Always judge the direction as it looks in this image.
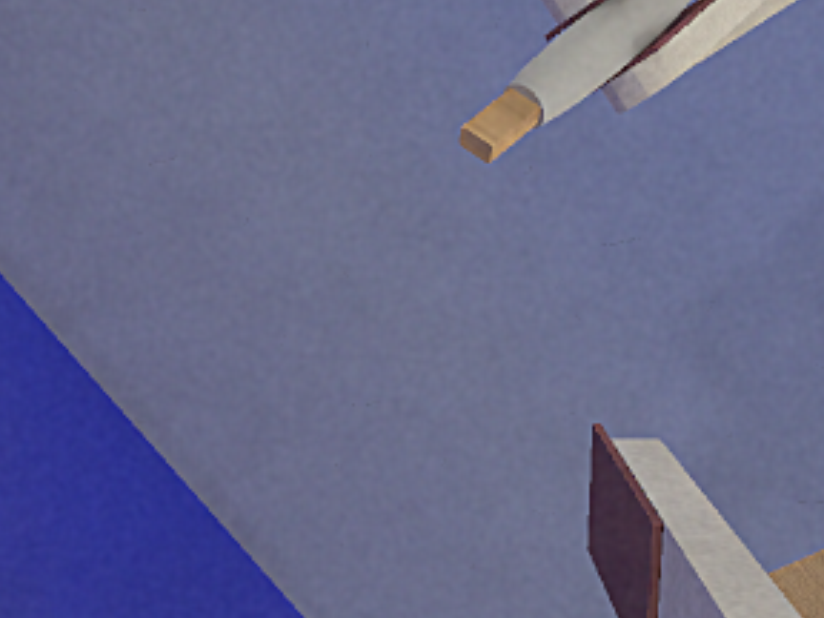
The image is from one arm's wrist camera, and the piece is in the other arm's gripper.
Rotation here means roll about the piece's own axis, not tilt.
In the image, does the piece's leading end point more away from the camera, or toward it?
toward

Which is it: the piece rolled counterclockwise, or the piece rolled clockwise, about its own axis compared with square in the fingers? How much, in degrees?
31.5° counterclockwise
